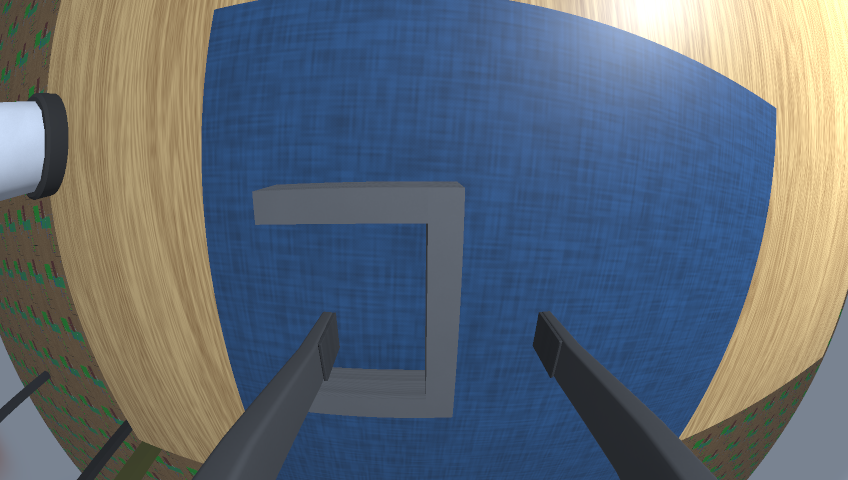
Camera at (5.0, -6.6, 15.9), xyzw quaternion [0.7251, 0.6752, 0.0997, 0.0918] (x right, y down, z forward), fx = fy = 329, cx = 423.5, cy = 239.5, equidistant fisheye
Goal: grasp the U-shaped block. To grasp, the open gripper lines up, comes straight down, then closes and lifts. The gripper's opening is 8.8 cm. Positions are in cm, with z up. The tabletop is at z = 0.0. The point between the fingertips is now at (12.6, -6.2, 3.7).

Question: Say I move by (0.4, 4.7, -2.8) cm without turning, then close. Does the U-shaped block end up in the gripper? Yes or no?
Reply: No

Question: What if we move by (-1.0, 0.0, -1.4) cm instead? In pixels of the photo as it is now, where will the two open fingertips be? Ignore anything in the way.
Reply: (341, 296) and (527, 297)

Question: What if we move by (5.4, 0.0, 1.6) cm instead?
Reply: (354, 438) and (532, 433)

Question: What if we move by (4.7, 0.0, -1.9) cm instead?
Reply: (360, 383) and (517, 381)
